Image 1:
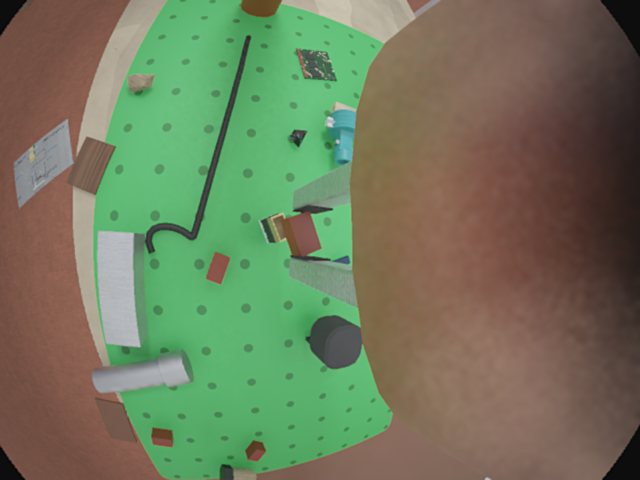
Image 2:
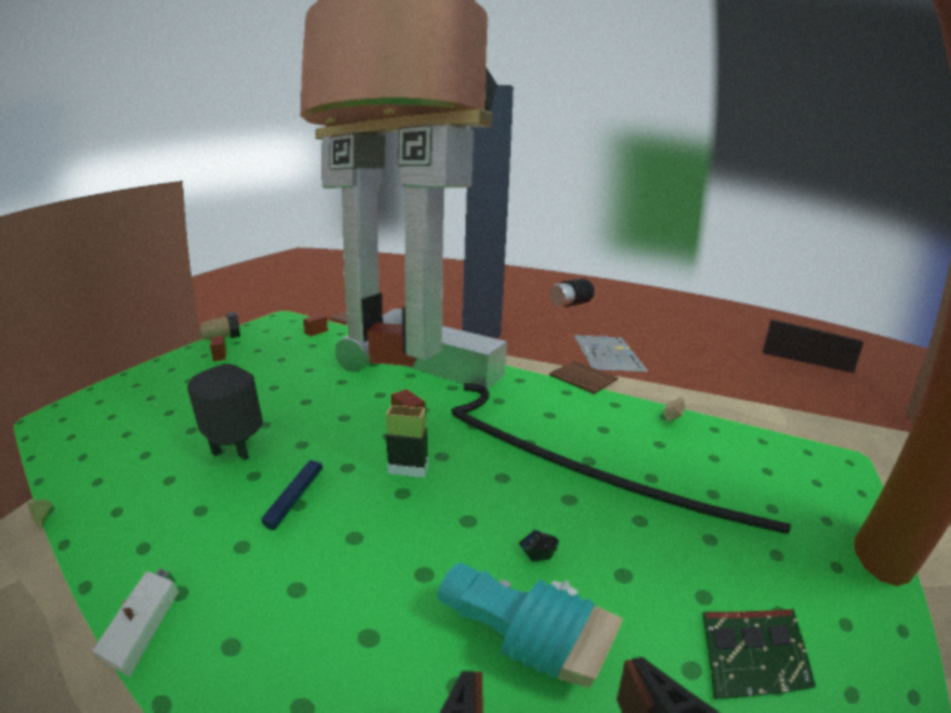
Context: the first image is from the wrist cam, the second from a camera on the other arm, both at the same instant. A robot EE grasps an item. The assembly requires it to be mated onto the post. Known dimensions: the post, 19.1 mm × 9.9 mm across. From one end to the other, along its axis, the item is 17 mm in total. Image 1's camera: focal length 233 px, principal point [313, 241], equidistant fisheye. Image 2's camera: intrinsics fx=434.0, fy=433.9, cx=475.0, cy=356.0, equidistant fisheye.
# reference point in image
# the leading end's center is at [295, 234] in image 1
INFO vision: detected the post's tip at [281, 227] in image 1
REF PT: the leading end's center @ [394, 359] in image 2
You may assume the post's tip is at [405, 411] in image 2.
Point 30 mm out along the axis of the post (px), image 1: [295, 225]
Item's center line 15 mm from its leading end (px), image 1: [304, 233]
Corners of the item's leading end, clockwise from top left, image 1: [279, 220], [299, 213], [310, 247], [291, 255]
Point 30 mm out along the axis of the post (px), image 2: [403, 359]
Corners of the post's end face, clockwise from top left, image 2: [390, 405], [425, 408], [421, 417], [385, 414]
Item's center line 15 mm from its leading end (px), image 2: [393, 331]
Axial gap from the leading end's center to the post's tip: 28.5 mm
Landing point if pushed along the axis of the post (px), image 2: [397, 408]
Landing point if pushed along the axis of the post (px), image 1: [281, 234]
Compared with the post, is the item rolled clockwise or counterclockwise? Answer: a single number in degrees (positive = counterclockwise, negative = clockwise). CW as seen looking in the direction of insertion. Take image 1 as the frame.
-2
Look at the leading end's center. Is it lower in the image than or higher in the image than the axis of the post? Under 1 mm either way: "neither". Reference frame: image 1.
Lower
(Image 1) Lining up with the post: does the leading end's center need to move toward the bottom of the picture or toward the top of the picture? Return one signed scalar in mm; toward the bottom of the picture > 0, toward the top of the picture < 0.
-5.5
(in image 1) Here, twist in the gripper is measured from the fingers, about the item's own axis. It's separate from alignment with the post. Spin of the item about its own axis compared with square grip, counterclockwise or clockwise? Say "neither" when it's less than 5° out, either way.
Counterclockwise
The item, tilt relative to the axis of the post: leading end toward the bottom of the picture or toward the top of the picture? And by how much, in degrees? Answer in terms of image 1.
0°
